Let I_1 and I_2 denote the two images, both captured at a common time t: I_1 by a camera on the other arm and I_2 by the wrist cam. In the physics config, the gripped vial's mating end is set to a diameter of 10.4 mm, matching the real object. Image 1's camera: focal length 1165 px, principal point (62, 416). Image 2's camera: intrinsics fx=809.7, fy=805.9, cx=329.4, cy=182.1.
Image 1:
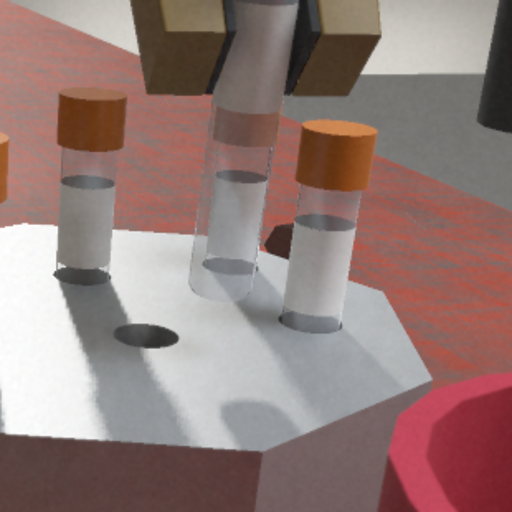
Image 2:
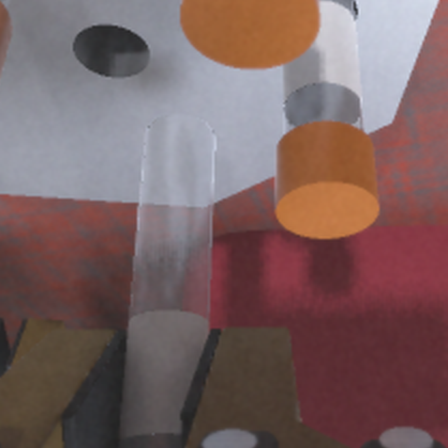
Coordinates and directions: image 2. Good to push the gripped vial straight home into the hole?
Not yet. Swing the gripped vial's tail end 5.1° nearer to the camera, pivoting on its tip. Shift the gripped vial 11.5 mm to the left and 3.7 mm nearer to the camera. Then push it straight in.
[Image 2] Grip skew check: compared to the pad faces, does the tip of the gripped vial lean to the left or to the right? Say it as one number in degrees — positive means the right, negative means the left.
-1.5
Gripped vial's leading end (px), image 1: (219, 289)
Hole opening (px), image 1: (146, 335)
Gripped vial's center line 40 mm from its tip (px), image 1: (255, 41)
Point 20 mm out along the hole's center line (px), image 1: (155, 222)
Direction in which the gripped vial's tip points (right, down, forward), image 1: [-0.07, 0.86, 0.51]
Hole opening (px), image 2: (112, 52)
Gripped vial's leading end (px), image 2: (180, 131)
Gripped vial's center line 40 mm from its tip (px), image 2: (165, 393)
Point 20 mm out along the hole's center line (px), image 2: (95, 156)
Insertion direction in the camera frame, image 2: [-0.04, -0.82, 0.58]
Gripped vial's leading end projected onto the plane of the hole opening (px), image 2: (185, 79)
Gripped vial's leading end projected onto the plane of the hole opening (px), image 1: (212, 350)
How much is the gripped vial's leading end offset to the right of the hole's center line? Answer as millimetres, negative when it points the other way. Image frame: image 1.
11.4
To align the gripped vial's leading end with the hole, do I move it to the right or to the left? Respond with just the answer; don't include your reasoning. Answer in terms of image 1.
Left
